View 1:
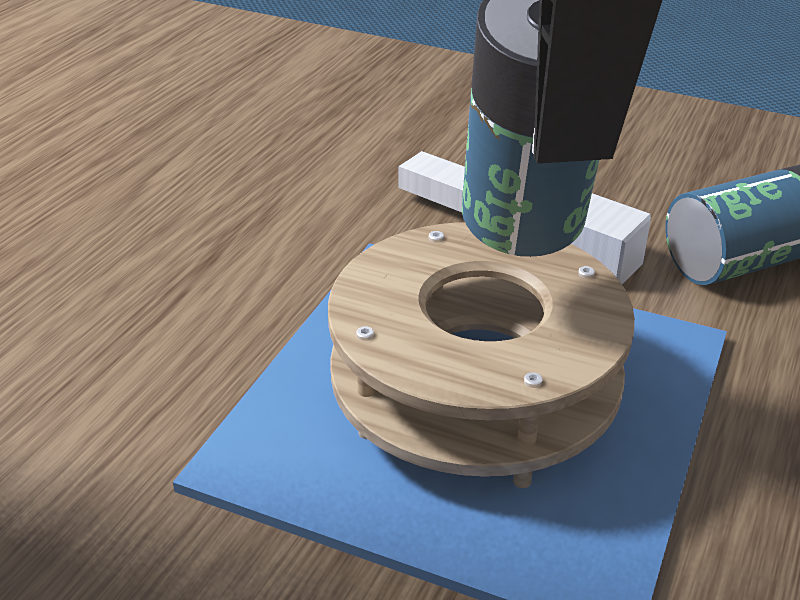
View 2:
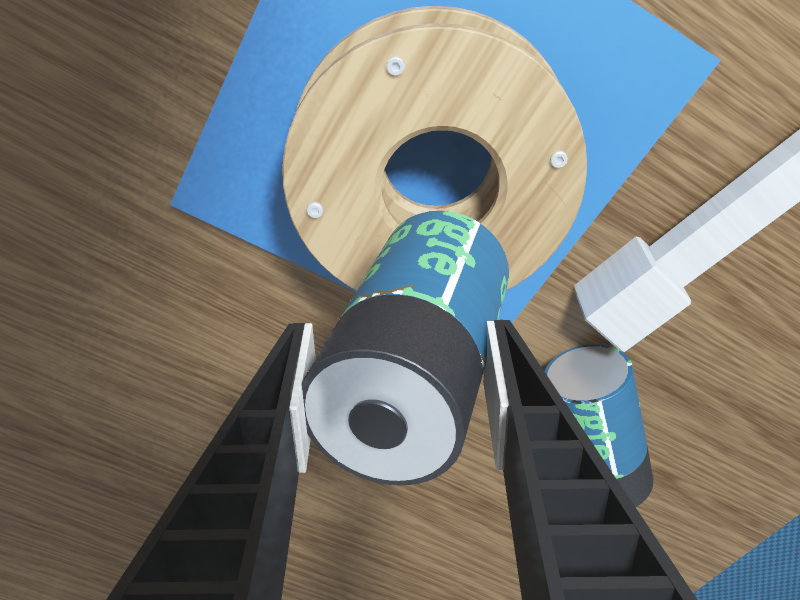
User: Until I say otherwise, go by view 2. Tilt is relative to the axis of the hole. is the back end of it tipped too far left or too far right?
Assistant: left
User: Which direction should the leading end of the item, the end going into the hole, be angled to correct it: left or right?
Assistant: left
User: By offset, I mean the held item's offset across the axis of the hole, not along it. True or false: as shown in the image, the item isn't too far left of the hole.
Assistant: False
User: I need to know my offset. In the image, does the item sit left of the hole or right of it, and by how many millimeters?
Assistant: Left of it, 1.0 mm
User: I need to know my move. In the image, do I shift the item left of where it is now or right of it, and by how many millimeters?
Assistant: Right of it, 1.0 mm
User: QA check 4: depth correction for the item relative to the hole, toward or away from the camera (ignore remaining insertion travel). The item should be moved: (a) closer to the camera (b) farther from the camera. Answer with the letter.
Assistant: a
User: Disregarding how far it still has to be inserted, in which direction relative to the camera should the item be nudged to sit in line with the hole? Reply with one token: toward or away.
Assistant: toward
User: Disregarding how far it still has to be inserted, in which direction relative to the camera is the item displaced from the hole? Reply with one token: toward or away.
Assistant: away
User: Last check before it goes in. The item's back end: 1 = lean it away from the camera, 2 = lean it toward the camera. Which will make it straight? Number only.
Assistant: 1
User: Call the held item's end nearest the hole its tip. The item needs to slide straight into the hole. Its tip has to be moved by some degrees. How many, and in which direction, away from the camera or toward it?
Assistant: 3.2 degrees, toward the camera.
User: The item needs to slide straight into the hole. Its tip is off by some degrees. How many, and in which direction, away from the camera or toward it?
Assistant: 3.2 degrees, away from the camera.
